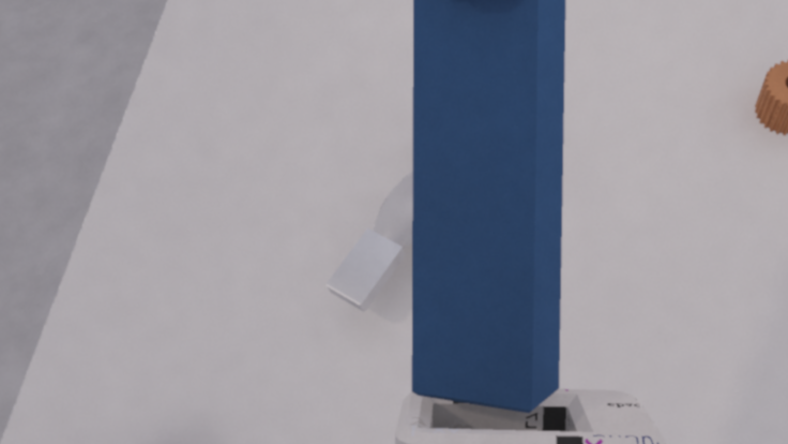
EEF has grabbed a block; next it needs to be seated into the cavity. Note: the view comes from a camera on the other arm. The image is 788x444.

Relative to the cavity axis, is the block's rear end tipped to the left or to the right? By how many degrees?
1° left
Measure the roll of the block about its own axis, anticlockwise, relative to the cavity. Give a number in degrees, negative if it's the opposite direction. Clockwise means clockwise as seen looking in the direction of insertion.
-26
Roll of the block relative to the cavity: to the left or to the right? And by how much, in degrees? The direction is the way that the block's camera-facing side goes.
26° left
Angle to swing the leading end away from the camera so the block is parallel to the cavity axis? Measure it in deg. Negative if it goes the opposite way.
0
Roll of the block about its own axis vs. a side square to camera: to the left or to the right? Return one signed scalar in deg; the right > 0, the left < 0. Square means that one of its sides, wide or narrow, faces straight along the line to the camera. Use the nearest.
-24
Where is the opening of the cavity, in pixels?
(502, 409)
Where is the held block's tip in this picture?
(486, 394)
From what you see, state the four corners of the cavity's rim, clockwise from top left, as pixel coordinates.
(433, 393), (568, 396), (580, 427), (429, 424)
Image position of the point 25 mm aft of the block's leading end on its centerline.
(487, 260)
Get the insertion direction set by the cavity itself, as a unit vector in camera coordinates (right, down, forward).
[-0.04, 1.00, 0.08]
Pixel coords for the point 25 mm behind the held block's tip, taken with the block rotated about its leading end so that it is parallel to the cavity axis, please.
(490, 260)
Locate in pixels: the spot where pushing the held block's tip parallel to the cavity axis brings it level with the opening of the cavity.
(485, 408)
